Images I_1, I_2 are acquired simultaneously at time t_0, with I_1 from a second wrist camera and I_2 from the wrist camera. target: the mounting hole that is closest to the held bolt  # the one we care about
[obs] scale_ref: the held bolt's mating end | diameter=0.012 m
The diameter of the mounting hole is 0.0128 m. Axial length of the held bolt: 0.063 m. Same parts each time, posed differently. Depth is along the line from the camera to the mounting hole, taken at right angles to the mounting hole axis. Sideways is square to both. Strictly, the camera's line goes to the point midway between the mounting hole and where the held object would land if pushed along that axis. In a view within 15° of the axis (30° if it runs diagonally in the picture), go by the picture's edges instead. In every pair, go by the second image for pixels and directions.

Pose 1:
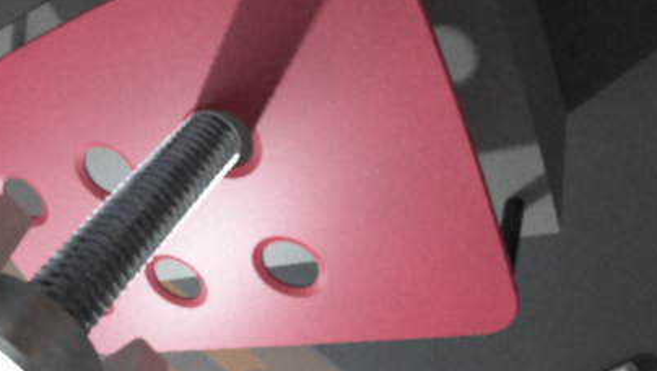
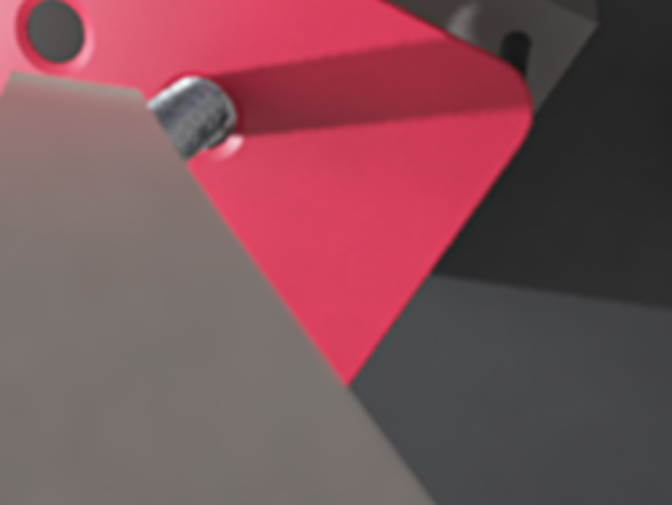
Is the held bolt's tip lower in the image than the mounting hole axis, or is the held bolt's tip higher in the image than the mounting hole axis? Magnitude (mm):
Higher, 2 mm

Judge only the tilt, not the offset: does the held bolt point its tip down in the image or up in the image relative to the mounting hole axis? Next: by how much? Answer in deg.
Down, 3°
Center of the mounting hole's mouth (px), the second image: [198, 117]

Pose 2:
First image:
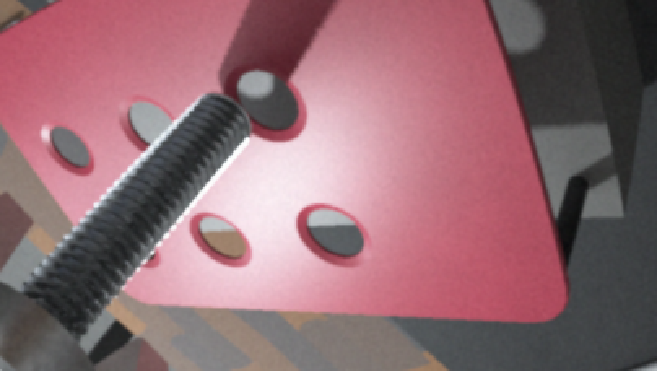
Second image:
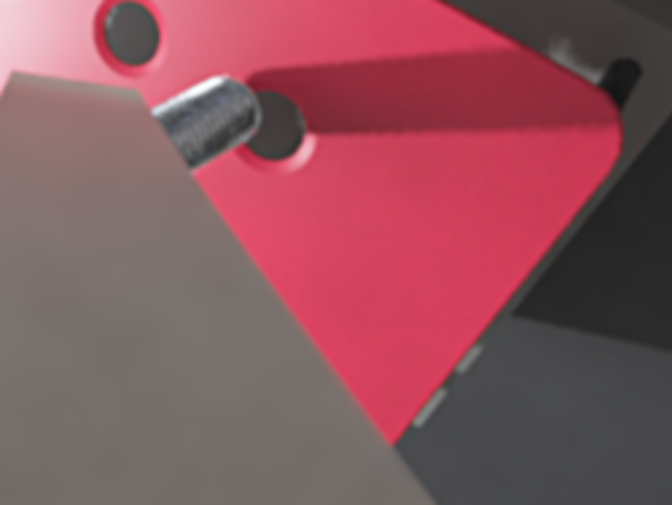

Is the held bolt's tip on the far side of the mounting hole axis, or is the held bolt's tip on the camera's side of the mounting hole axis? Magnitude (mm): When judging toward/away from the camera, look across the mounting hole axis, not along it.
Far side, 2 mm

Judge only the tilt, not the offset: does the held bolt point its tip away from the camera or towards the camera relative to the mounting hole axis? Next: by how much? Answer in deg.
0°
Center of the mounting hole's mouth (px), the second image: [268, 127]
